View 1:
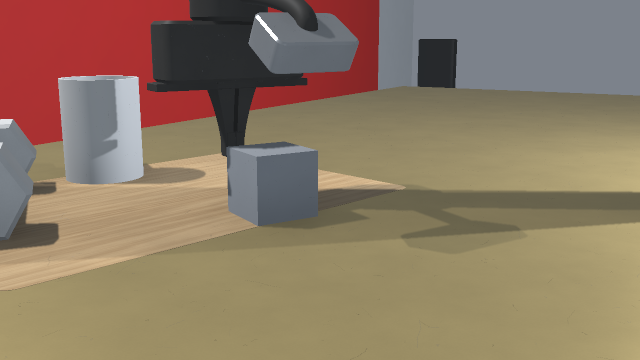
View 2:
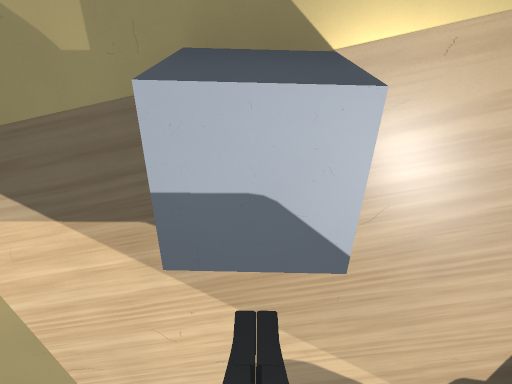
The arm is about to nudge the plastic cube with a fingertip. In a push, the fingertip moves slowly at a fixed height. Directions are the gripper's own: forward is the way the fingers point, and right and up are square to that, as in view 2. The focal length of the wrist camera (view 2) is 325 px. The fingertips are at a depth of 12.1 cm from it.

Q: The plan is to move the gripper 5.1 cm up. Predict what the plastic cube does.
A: It slides along with almost no turn.

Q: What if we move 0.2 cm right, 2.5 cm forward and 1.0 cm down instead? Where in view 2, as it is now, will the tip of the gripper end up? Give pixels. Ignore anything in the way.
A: [261, 290]

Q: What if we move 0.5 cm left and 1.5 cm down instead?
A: [243, 347]

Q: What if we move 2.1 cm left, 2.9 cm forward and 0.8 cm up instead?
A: [207, 253]

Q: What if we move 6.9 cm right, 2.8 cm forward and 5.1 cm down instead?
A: [387, 341]
